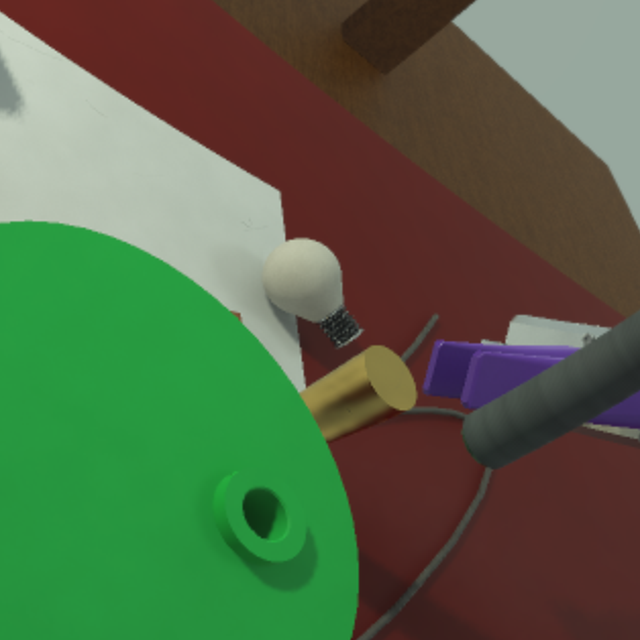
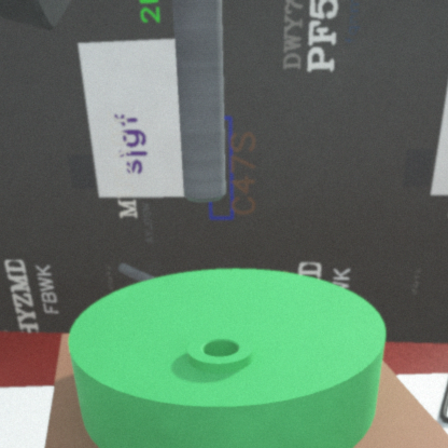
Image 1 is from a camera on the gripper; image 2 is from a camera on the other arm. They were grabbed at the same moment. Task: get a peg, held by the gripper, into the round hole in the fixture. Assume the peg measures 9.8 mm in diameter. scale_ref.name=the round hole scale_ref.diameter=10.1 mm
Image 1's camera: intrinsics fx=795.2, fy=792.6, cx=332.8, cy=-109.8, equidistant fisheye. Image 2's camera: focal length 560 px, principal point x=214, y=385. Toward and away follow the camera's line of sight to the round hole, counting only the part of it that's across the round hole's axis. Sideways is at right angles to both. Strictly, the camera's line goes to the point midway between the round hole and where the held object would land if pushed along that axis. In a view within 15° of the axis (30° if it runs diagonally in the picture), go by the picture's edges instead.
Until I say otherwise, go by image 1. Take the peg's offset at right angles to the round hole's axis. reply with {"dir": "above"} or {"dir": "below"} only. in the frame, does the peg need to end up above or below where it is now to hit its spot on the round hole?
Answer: {"dir": "above"}
